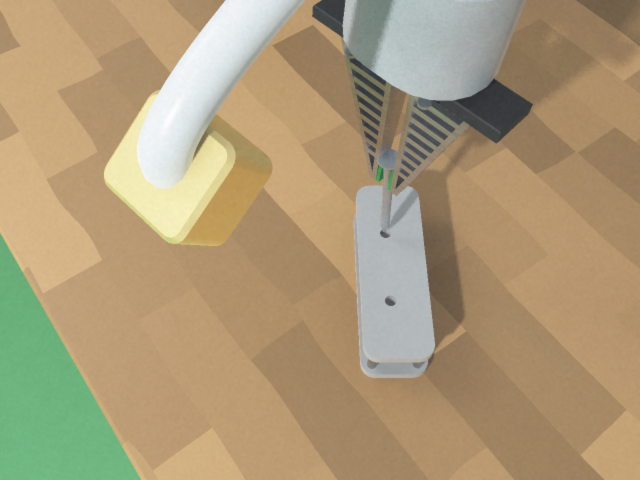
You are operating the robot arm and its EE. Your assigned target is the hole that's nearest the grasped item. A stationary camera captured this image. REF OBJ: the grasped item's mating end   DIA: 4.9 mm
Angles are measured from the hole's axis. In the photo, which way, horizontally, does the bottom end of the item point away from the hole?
Right

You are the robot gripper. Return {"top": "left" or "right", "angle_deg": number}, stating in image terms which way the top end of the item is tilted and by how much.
{"top": "left", "angle_deg": 3.0}

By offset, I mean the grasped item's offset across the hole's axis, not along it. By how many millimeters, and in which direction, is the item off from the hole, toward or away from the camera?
1.3 mm toward the camera

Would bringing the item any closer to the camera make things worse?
Yes

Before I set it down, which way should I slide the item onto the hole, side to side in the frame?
Right

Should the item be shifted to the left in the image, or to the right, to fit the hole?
It should be shifted to the right.

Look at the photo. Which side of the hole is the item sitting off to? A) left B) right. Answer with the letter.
A

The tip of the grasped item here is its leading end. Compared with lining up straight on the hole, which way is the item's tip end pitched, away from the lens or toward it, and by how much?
Away from the lens, 1.8°

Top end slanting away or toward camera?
toward
